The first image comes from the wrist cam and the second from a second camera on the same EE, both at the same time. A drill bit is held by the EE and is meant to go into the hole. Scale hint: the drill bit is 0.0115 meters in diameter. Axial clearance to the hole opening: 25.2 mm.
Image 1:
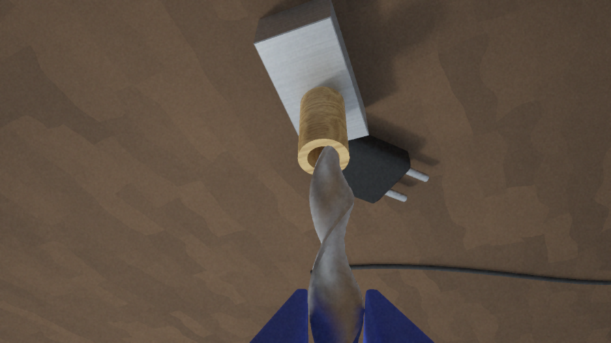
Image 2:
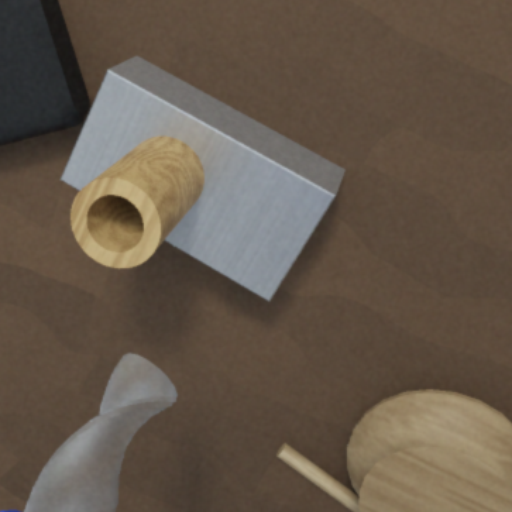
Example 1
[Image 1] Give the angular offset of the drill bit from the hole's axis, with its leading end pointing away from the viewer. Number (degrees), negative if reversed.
0
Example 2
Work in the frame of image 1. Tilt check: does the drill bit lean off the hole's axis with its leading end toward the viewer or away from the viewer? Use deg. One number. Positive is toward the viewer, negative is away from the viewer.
0
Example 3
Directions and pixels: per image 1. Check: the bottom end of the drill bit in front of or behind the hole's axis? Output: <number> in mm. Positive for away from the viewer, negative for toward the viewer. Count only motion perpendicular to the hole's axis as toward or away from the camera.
-22.7
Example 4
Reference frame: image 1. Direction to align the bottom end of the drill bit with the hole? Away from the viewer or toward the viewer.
Away
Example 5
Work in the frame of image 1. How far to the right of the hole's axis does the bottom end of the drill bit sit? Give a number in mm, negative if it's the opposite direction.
2.1
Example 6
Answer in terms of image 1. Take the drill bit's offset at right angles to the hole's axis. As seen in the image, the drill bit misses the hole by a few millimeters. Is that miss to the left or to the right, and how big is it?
To the right, 2.1 mm
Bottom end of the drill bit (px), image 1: (330, 160)
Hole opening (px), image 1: (323, 158)
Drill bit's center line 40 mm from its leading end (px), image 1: (335, 293)
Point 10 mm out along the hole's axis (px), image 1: (323, 178)
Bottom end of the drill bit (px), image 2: (149, 377)
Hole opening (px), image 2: (114, 223)
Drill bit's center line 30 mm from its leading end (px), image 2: (80, 488)
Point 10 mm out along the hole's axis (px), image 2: (95, 242)
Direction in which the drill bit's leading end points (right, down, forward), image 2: [0.35, -0.33, 0.88]
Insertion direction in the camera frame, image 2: [0.35, -0.33, 0.88]
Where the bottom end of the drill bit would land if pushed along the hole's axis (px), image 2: (190, 312)
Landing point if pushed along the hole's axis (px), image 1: (328, 107)
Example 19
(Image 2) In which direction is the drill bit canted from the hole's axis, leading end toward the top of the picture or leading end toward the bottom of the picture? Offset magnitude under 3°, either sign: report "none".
none
